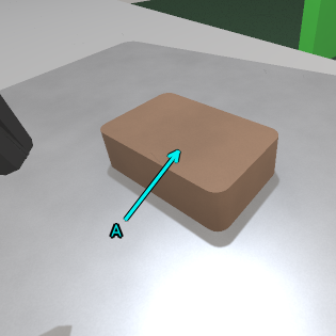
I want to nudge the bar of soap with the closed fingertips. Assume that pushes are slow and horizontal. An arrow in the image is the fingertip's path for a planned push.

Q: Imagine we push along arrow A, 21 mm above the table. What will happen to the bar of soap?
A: It slides along with almost no turn.
